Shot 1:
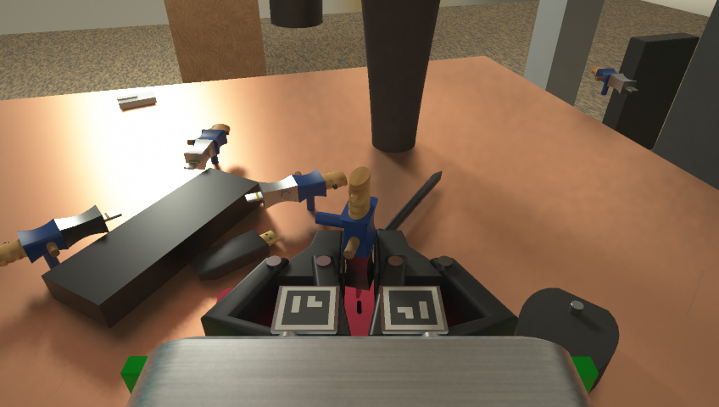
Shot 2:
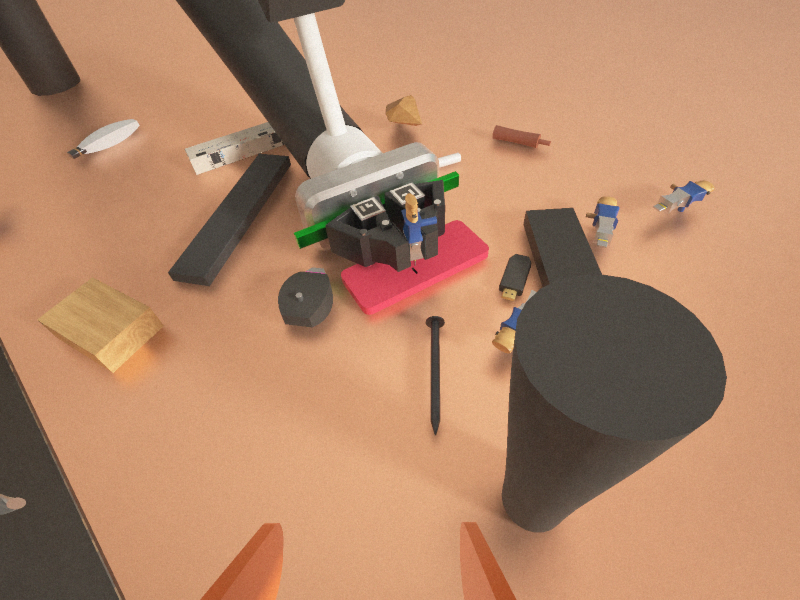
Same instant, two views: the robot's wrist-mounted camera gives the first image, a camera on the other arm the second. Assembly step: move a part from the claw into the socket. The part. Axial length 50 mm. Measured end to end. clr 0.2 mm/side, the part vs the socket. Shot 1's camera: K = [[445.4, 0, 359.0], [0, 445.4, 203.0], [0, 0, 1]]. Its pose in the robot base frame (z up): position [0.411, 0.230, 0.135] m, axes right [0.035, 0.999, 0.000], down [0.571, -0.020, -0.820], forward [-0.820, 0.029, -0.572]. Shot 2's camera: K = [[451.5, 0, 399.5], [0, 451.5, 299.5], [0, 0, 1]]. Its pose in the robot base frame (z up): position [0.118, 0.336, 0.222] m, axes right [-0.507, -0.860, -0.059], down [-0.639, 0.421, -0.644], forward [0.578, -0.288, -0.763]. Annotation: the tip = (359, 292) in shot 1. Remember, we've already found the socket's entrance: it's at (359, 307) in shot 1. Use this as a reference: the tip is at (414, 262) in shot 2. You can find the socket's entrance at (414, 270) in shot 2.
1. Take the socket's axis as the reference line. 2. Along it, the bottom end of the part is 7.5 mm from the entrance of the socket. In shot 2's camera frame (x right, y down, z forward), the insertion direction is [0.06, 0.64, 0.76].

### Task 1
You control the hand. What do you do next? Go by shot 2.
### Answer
Roll the part 16.9° counterclockwise, as seen from its upper end. Then slide it straight in.
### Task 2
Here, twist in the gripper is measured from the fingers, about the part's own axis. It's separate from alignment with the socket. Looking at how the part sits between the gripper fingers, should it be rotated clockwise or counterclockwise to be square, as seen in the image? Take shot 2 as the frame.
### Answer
Counterclockwise
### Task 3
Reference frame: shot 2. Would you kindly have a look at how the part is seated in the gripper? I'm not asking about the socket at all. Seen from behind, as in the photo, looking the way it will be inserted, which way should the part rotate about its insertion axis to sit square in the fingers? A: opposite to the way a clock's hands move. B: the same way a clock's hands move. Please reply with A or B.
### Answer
A
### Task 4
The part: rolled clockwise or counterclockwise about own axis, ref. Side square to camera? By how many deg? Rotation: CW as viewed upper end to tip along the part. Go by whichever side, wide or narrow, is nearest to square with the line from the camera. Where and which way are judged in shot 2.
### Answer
Can't tell exactly from this view: probably between 9.0° clockwise and 26.0° counterclockwise. A closer look or another angle would help.
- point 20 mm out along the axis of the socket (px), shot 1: (359, 267)
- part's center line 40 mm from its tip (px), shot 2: (411, 213)
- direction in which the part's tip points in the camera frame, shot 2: [0.06, 0.64, 0.76]
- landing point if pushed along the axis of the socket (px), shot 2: (414, 270)
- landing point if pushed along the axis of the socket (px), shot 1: (359, 306)
